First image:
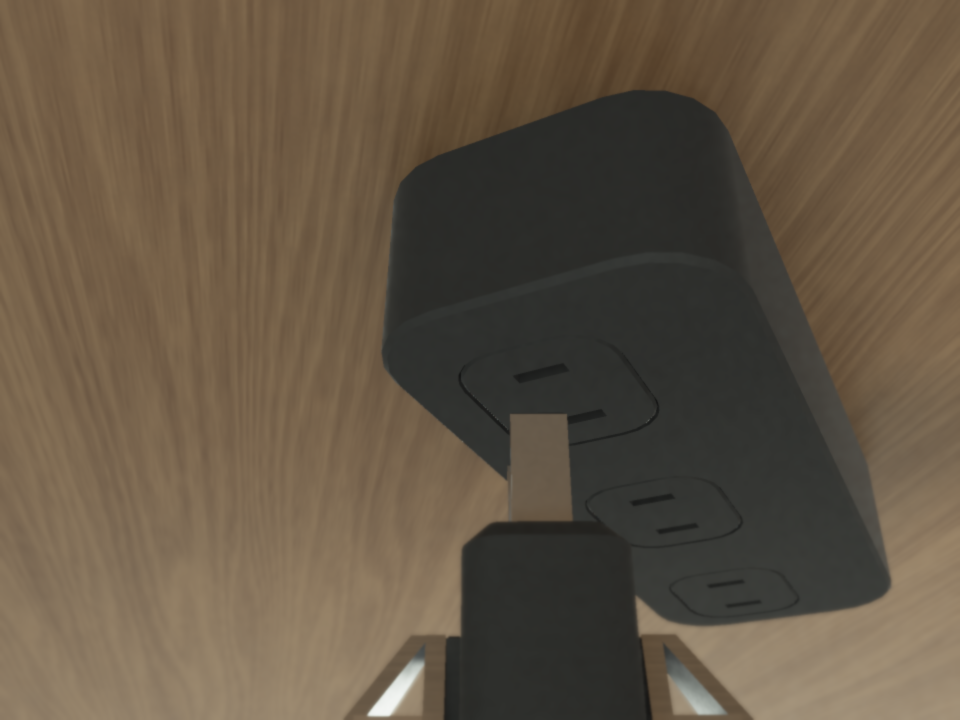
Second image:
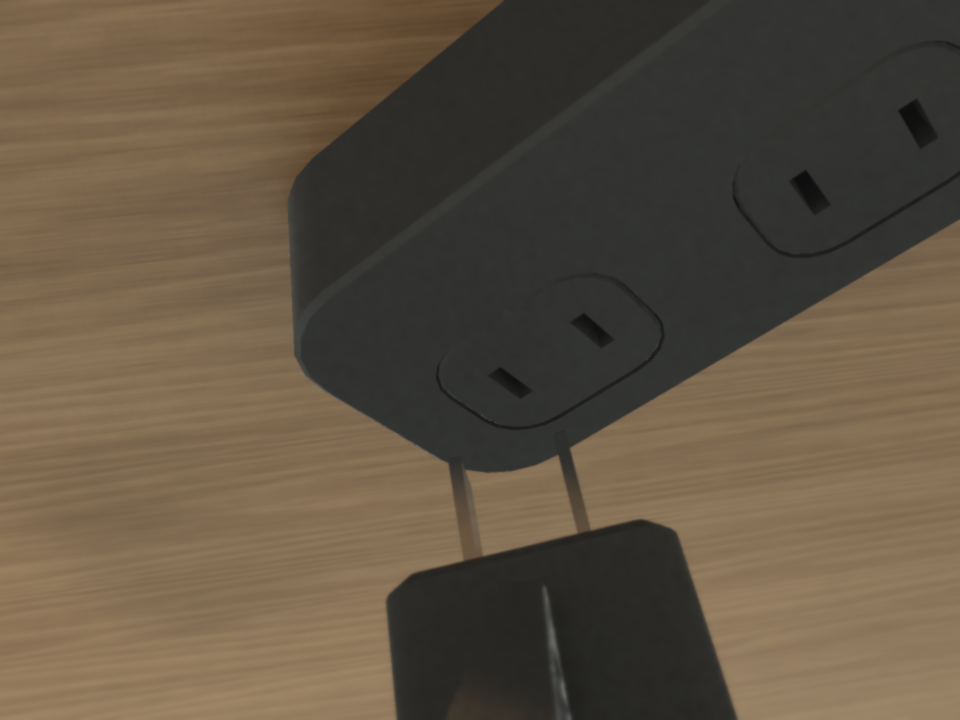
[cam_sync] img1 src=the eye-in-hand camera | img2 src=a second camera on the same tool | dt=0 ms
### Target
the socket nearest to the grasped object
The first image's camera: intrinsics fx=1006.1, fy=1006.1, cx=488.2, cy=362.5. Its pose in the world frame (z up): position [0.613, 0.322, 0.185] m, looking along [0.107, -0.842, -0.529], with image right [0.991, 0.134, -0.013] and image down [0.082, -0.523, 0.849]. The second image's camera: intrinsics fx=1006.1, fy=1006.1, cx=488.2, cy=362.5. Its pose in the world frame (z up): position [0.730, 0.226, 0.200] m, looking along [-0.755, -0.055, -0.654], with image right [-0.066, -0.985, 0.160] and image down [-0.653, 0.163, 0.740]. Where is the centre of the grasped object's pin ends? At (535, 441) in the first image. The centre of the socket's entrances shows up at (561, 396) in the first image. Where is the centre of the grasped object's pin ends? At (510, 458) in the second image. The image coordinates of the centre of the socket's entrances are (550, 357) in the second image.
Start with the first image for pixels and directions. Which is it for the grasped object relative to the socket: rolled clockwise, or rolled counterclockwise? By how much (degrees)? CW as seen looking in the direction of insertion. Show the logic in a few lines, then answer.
Across its tip, its midline runs from (508, 441) to (562, 441)
Matched to the socket, that would run from (511, 446) to (560, 435)
So it's rolled about 27° clockwise
Answer: 27° clockwise
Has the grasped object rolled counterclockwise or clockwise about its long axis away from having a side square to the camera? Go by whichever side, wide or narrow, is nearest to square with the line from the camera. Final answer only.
Clockwise
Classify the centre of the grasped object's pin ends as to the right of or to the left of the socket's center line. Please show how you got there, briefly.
Tip at (535, 441), socket at (561, 396)
Gap along the axis ≈ 10.5 mm
Pushed straight in, it lands at (534, 364)
Its miss has a component of 26.0 px left
Scale that way ≈ 7.96 px/mm
Offset = 26.0 / 7.96 = 3.3 mm
Answer: Left
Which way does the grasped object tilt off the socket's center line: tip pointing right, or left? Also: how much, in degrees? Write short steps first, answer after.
Tip at (535, 441)
30 mm back along its center line: (544, 704)
If it were straight, that would be at (538, 704)
The difference has a component of 5.4 px right
At about 9.89 px/mm, that's 5.4 / 9.89 = 0.5 mm
Its tail end leans asin(0.5 / 30) = 1° that way, so its tip points left
Answer: 1° left
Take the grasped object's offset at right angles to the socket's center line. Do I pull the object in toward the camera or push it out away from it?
Push it out away from the camera, 7.9 mm.
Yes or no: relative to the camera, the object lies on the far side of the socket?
No
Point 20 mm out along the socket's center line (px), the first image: (565, 542)
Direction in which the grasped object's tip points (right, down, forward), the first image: [-0.01, -0.85, 0.53]
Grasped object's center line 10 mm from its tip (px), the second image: (525, 528)
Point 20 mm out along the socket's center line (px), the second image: (587, 491)
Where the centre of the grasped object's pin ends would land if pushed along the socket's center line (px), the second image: (496, 391)
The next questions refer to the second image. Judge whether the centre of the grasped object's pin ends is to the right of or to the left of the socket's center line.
Left
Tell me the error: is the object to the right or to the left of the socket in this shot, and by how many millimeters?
To the left, 7.6 millimeters
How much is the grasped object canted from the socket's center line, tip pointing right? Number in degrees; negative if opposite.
0
